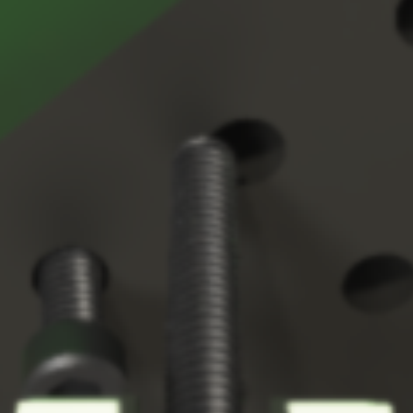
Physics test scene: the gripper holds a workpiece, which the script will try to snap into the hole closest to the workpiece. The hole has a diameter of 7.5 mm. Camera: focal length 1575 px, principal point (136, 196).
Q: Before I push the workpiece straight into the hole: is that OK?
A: No. Swing the workpiece's tail end 5 deg to the right, pivoting on its leading end. Shift the workpiece 3.8 mm to the right and 0.7 mm away from the viewer. Then push it straight in.
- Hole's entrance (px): (244, 152)
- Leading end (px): (203, 162)
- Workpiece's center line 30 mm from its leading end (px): (203, 396)
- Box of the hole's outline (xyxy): [203, 118, 286, 186]
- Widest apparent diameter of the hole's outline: 83 px
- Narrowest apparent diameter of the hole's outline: 67 px
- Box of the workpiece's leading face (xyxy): [172, 136, 235, 188]
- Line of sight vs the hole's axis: 36 deg
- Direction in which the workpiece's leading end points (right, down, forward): [0.04, -0.60, 0.80]
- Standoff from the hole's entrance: 1.4 mm
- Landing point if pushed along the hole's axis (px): (202, 153)
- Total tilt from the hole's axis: 6 deg
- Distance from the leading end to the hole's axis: 3.9 mm
